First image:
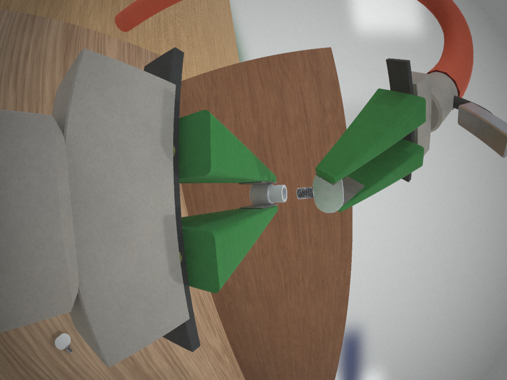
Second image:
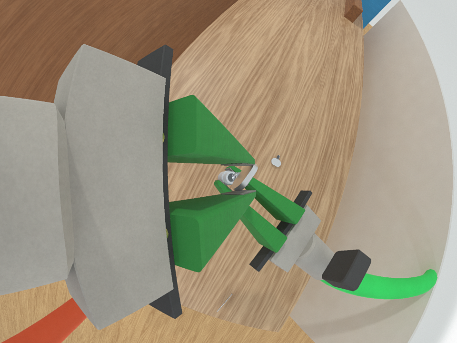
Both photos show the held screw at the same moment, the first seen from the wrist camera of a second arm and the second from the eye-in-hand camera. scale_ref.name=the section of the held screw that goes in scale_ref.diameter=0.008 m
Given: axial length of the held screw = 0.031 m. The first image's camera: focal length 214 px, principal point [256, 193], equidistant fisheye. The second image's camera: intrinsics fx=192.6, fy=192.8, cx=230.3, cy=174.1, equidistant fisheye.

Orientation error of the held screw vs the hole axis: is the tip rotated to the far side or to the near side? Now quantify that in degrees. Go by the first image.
far side, 1°
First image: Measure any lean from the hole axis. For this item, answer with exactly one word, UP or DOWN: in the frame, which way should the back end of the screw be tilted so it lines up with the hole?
DOWN
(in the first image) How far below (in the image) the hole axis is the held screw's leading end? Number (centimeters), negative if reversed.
0.04
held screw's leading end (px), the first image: [297, 193]
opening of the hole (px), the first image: [284, 193]
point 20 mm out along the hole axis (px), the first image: [312, 192]
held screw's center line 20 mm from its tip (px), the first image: [327, 191]
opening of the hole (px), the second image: [231, 177]
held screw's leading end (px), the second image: [235, 176]
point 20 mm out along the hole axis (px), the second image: [240, 176]
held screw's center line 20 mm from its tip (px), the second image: [244, 176]
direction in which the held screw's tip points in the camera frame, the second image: [-0.32, 0.01, 0.95]
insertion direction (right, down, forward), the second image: [-0.34, 0.05, 0.94]
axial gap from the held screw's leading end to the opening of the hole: 0.95 cm
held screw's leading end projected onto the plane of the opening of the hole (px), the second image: [232, 177]
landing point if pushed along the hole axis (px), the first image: [284, 194]
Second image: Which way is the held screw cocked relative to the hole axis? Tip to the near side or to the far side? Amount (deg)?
far side, 1°
